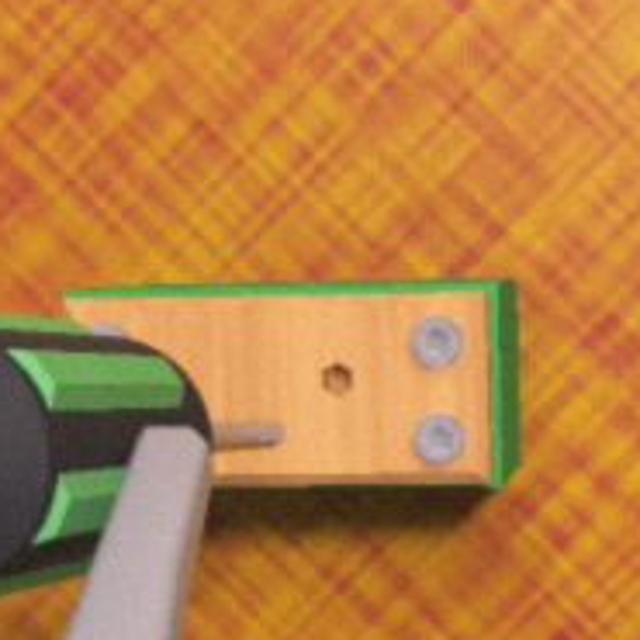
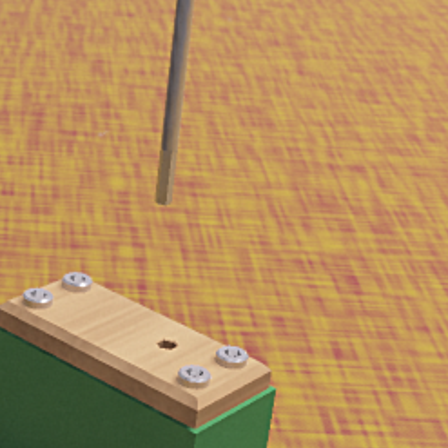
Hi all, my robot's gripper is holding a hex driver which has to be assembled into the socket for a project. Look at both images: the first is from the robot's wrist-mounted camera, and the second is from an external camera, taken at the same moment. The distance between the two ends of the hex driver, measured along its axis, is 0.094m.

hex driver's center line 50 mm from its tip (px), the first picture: [119, 444]
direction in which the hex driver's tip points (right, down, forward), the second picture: [-0.10, 0.93, 0.34]
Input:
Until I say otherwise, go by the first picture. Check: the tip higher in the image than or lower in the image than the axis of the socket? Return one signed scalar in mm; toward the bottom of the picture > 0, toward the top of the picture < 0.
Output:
+3.5
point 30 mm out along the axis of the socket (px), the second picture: [184, 195]
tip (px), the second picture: [162, 203]
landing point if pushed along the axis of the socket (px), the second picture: [146, 345]
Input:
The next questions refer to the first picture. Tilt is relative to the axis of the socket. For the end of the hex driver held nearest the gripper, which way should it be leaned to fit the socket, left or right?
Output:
right
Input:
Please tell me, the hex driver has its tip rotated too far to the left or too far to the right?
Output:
Too far to the right.
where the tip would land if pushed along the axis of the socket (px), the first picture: [320, 410]
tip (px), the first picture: [272, 432]
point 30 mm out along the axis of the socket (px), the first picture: [288, 399]
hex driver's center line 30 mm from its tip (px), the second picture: [181, 35]
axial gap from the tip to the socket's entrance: 28.8 mm
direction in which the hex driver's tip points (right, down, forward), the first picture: [0.15, -0.05, 0.99]
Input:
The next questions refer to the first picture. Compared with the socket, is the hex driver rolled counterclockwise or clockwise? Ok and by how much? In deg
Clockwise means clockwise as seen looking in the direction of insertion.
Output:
Can't tell exactly from this view: probably between 7° clockwise and 24° counterclockwise. A closer look or another angle would help.
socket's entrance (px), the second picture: [166, 344]
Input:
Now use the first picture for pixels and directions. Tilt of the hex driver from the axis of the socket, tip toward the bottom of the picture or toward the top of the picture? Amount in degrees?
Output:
down, 4°
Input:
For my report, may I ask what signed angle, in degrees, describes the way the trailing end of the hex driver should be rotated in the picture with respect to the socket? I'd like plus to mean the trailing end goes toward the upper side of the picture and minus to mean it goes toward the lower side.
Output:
-4°
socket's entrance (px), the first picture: [336, 380]
